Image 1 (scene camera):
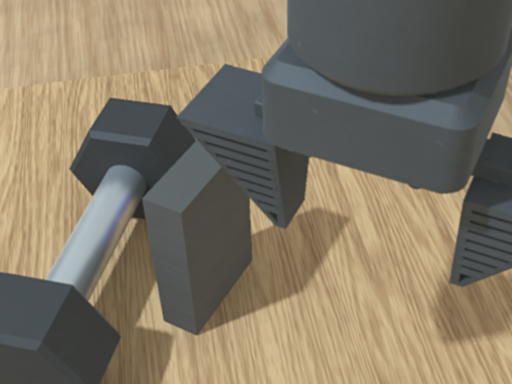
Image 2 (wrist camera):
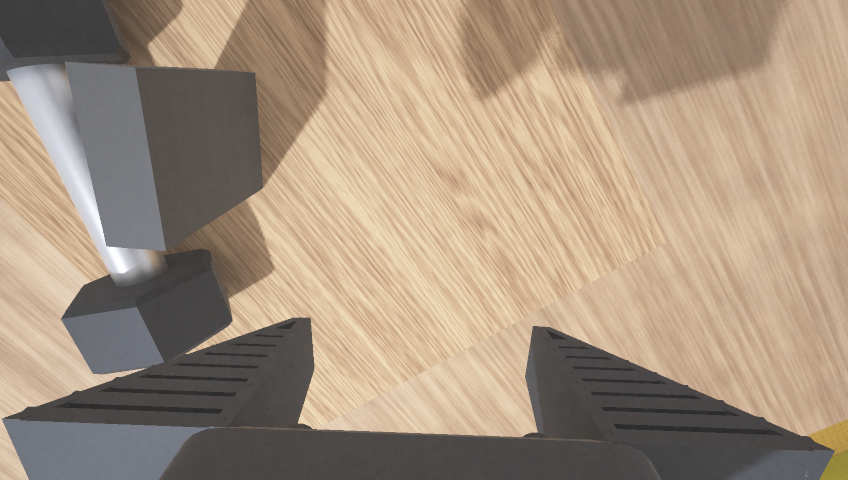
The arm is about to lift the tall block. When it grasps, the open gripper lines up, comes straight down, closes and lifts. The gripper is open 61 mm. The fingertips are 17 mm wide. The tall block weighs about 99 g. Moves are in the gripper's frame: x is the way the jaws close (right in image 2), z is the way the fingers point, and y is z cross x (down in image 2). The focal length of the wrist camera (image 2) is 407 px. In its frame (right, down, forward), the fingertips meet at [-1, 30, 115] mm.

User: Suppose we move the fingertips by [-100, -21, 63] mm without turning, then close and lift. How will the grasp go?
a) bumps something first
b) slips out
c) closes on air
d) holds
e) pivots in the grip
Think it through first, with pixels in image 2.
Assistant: Open fingertips: [107, 198] and [256, 204]
Their height above the table: 60 mm
Way in: clear.
The fingers overlap it by 29 mm from their tips.
Width at the pads: 21 mm
Once gripped, the pads press on it head-on.
Weight: about 99 g
Center of mass: [193, 144], 22 mm horizontally from the middle of where it's gripped
The pads can hold that.
Answer: d
